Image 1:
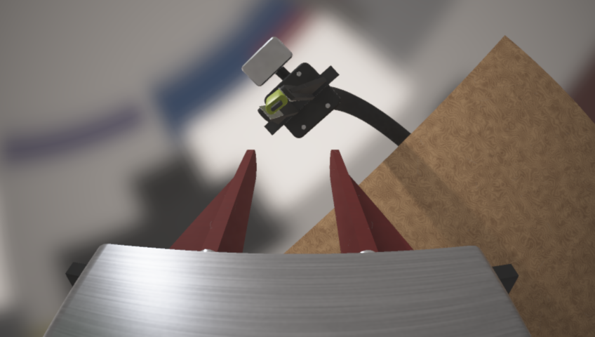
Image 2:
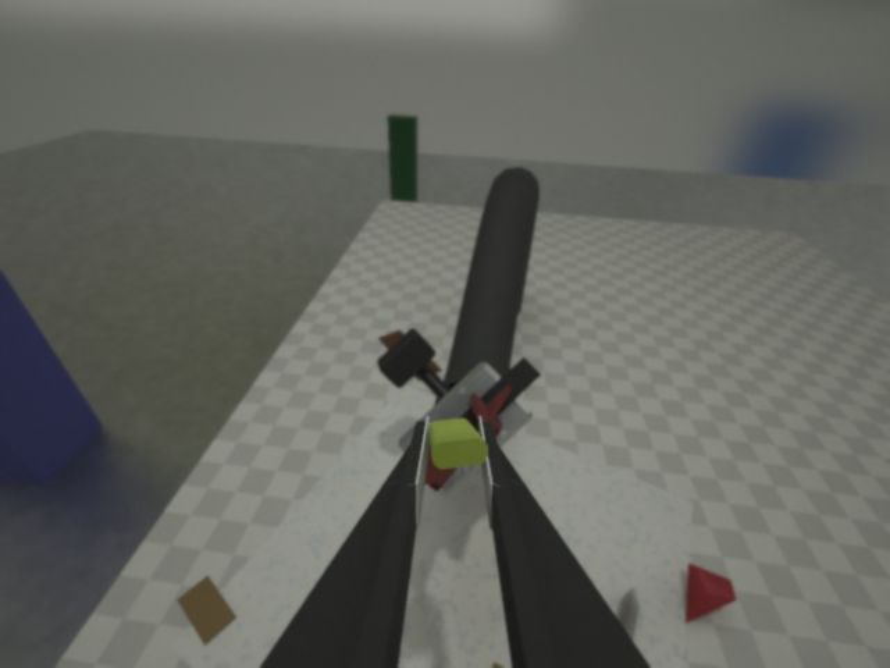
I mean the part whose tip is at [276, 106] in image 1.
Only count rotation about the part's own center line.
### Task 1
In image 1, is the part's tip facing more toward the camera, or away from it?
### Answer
Toward
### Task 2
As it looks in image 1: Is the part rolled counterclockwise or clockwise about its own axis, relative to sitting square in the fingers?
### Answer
Clockwise
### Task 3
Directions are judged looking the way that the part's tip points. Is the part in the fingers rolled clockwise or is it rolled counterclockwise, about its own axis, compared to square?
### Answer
Counterclockwise
